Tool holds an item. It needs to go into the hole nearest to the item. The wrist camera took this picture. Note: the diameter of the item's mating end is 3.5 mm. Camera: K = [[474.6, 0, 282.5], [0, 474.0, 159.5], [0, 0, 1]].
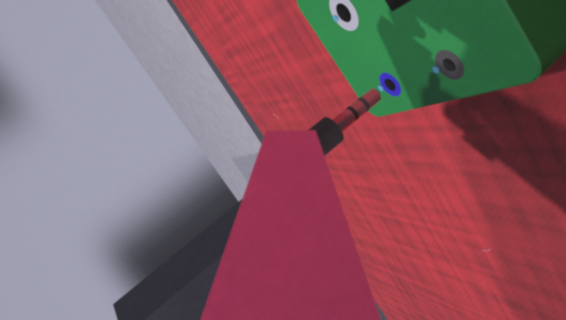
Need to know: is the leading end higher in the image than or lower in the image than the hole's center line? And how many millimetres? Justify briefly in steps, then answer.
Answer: Leading end at [376, 93], hole at [449, 65]
Gap along the axis ≈ 20.9 mm
Pushed straight in, it lands at [436, 44]
Its miss has a component of 24.0 px up in the image
Scale that way ≈ 4.15 px/mm
Offset = 24.0 / 4.15 = 5.8 mm
=> higher, 5.8 mm
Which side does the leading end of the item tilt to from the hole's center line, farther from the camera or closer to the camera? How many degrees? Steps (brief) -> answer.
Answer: If it were straight, the item would be seen about 59° from end-on
It's seen about 59° from end-on
Its rear end leans 59 - 59 = 0°
=> 0°
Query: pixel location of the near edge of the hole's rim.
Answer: [453, 61]
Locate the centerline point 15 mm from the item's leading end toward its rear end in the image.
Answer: [329, 132]
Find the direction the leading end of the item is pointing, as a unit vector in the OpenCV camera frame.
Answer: [0.74, -0.60, 0.30]
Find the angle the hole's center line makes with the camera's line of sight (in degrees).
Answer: 51°
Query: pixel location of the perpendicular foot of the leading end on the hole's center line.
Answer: [391, 114]
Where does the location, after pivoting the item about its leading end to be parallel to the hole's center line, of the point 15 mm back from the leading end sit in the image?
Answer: [329, 132]
